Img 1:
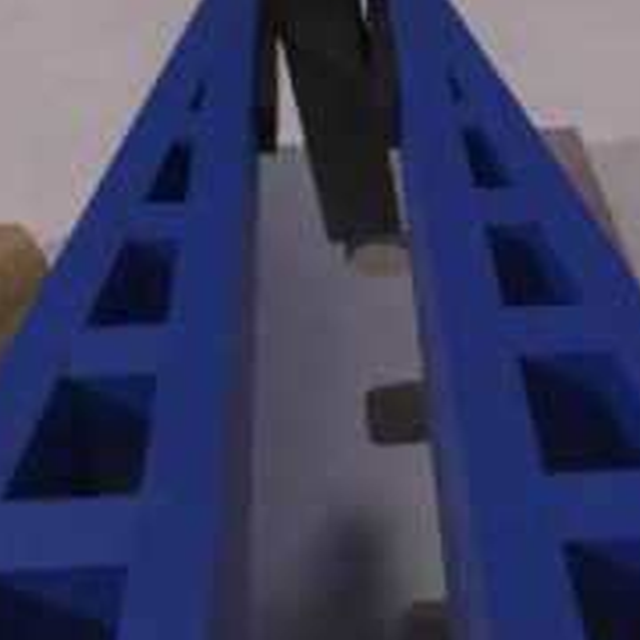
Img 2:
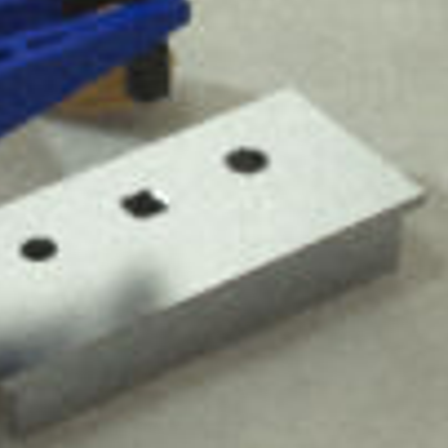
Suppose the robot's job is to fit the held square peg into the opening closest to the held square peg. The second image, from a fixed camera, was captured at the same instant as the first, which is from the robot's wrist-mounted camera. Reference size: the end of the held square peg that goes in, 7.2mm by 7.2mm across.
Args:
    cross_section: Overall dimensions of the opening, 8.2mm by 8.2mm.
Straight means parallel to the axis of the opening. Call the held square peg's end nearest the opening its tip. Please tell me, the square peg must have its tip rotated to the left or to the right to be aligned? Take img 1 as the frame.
To the left.
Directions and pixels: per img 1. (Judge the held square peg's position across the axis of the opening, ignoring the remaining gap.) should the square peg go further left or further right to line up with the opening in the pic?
further right
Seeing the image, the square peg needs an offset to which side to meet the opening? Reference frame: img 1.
The right
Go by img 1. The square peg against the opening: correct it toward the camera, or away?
toward the camera
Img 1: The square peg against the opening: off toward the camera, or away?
away
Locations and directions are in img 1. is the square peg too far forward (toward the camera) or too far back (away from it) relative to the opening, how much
too far back, 2.7 mm
